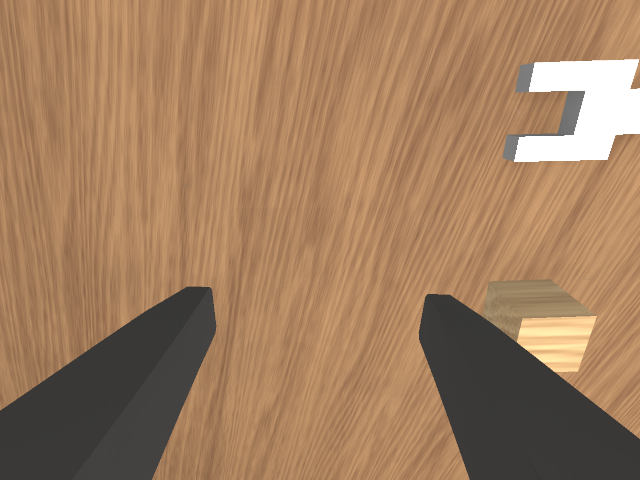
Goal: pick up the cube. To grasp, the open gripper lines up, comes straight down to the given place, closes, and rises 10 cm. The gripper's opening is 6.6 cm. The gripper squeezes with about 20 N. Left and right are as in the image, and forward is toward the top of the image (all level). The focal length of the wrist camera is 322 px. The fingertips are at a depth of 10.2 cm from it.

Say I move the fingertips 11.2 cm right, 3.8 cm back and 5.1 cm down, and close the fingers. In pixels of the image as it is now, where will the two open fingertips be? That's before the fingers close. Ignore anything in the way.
(476, 313) and (607, 317)

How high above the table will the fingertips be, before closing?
1.4 cm

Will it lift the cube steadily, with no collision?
Yes.
